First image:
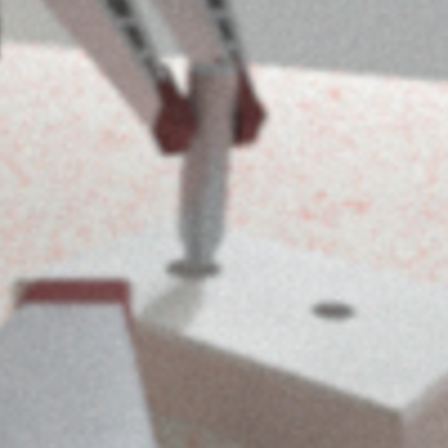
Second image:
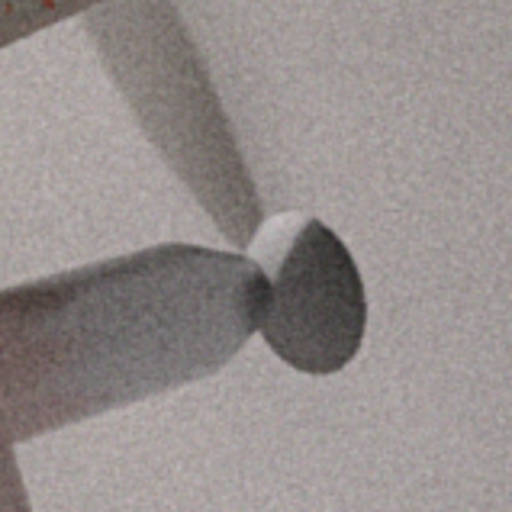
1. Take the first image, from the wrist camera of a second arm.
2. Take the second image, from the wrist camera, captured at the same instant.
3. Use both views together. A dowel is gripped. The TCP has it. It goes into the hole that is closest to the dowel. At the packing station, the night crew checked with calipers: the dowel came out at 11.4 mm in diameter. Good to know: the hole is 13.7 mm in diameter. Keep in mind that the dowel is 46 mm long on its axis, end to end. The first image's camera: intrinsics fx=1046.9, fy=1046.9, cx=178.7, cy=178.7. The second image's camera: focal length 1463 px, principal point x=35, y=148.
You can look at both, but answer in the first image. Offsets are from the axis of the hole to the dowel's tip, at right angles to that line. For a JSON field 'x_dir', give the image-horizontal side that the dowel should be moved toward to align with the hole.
left
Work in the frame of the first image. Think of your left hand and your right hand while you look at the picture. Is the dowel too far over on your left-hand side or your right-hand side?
It's too far over on the right-hand side.
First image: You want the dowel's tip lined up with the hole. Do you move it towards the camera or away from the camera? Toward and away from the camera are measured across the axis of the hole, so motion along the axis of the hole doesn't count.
away
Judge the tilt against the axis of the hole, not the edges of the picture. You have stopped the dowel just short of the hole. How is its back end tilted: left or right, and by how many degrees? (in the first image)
Right, 2.9°
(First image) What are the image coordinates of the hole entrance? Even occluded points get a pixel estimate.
x=193, y=268
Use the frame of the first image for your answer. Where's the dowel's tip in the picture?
x=199, y=260
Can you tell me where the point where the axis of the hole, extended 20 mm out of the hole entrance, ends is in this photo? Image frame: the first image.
x=194, y=188
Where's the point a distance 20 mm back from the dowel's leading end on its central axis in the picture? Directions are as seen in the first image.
x=204, y=178
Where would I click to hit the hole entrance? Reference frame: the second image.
x=302, y=293
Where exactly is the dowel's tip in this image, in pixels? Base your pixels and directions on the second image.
x=249, y=290
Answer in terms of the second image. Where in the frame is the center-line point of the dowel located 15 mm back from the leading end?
x=103, y=336
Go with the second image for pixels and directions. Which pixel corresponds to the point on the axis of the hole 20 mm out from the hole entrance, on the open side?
x=113, y=351
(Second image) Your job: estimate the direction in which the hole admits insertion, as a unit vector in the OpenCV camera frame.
[0.81, -0.16, 0.57]
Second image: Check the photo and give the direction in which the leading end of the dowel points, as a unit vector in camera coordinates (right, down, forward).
[0.83, -0.18, 0.53]
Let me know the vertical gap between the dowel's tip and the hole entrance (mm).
3.2
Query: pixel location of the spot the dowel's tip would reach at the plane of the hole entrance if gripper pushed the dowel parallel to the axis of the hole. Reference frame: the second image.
x=277, y=282
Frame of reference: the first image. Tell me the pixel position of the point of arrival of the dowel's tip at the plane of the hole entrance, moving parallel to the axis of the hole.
x=198, y=272
